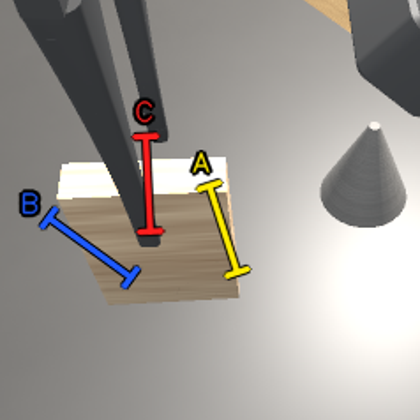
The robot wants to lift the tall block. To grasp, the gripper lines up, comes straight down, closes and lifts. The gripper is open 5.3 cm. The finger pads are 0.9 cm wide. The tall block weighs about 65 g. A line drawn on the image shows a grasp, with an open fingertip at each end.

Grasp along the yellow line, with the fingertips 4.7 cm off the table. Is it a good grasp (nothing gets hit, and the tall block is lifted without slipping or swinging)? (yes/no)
yes
